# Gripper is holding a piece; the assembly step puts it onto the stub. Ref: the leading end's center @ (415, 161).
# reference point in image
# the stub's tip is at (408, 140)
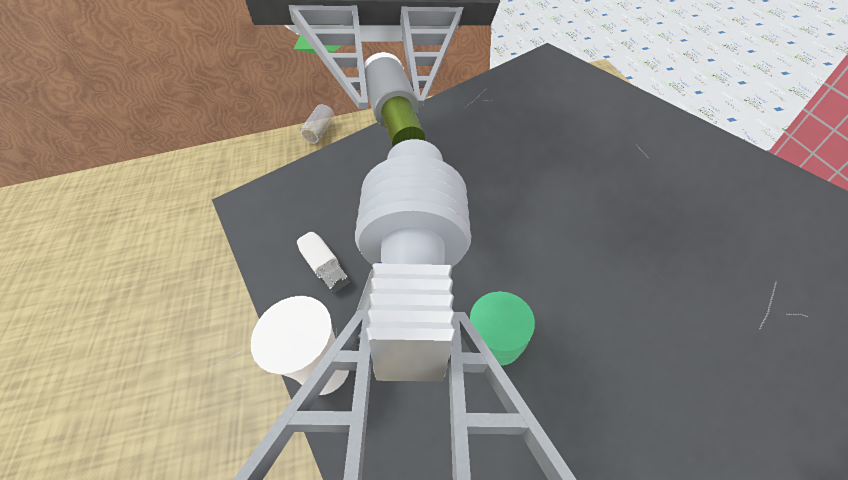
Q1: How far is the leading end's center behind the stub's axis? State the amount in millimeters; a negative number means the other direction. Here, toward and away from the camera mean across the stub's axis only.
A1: -13.2

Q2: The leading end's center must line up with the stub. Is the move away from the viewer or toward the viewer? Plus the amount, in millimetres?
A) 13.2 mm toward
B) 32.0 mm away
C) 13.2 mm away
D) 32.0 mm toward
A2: C

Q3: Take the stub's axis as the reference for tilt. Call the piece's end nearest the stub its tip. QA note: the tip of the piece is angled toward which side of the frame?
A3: Right

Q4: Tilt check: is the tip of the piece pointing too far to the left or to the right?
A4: right

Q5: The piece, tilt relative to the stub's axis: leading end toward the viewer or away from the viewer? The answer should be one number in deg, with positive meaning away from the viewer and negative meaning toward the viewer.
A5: +8

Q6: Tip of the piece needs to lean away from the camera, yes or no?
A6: No

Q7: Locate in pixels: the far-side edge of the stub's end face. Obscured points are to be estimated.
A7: (413, 152)

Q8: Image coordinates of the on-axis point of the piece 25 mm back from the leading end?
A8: (413, 213)

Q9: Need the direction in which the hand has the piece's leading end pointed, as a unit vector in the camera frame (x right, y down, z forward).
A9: [0.00, -0.77, 0.64]

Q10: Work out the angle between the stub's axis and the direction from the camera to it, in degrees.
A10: 42

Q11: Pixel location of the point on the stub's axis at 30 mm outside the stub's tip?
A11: (428, 190)

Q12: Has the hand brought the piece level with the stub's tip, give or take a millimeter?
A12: No

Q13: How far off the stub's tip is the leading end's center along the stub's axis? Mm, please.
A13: 26.1 mm

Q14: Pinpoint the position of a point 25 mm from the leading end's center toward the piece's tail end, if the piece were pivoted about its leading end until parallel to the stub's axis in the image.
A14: (435, 213)

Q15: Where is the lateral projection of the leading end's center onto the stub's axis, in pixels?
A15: (425, 183)

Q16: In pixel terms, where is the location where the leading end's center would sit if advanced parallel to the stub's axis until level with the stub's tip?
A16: (397, 117)

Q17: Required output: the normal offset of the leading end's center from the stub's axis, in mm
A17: 13.3
